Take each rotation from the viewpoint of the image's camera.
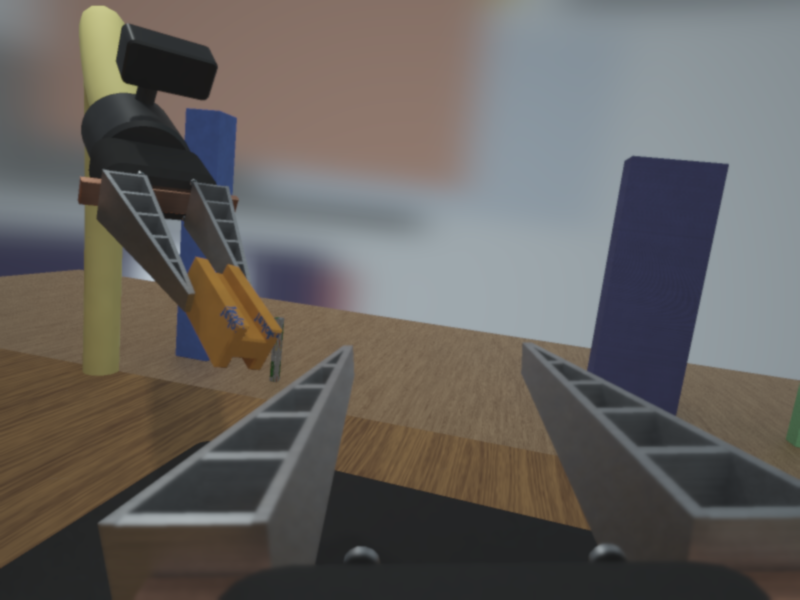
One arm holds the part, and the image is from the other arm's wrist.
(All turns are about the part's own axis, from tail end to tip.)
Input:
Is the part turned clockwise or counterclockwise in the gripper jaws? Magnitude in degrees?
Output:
clockwise, 13°
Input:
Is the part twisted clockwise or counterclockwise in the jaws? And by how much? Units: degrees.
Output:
clockwise, 13°
